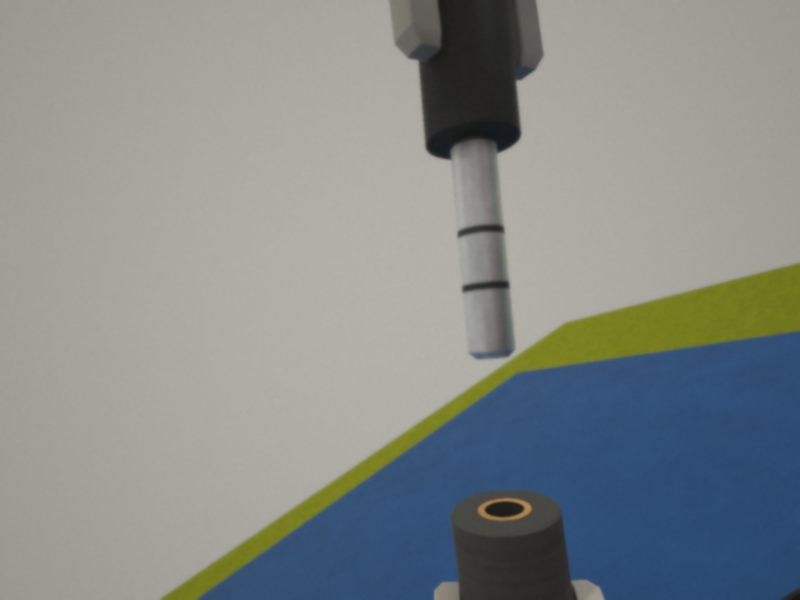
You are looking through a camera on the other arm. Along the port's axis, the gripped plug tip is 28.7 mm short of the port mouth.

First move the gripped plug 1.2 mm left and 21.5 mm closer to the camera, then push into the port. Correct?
No. That move goes the wrong way. Tilt the gripped plug's rear end 2° left and 3° closer to the camera, pivoting on its tip. Move the gripped plug 1.2 mm left and 21.5 mm farther from the camera. Then guide it straight in.
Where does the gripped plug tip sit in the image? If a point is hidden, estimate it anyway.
(492, 357)
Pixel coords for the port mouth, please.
(504, 509)
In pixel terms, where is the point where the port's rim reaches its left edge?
(484, 510)
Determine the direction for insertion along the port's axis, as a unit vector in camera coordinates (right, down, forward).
[0.12, 0.99, -0.05]
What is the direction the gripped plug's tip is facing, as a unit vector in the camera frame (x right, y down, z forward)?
[0.07, 0.99, -0.08]
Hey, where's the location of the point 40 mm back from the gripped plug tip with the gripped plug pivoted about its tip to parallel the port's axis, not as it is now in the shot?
(453, 69)
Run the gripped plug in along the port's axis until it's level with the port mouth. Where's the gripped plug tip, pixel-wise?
(520, 575)
